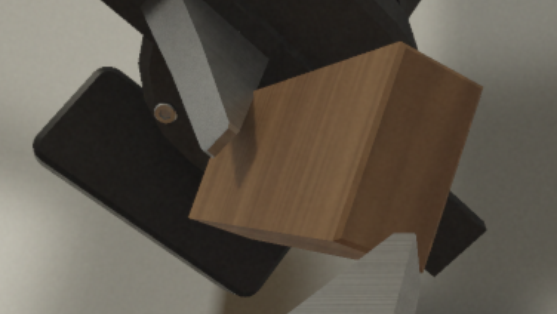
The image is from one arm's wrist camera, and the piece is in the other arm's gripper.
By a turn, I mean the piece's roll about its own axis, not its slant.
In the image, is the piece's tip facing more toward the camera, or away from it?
toward
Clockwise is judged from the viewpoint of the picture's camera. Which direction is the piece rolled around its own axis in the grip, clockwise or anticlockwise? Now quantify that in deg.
anticlockwise, 18.3°
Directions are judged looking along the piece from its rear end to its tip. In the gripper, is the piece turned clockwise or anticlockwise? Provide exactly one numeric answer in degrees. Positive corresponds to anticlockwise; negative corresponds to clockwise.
-18.3
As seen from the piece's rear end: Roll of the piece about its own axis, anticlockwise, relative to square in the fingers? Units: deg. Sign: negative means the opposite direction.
-18.3
